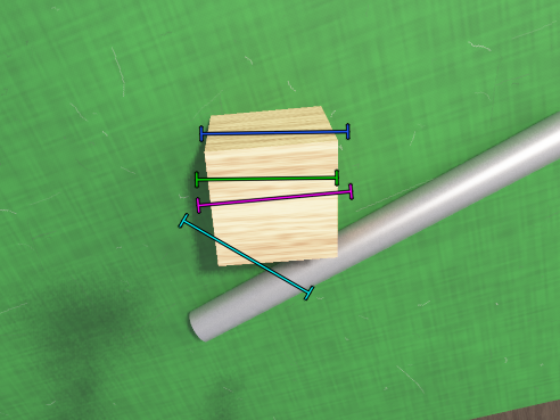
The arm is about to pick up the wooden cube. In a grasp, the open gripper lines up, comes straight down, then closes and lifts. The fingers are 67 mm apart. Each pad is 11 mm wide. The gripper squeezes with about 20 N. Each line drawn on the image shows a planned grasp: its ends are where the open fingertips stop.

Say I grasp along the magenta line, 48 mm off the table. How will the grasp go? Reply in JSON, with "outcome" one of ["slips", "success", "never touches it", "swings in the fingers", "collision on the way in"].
{"outcome": "success"}
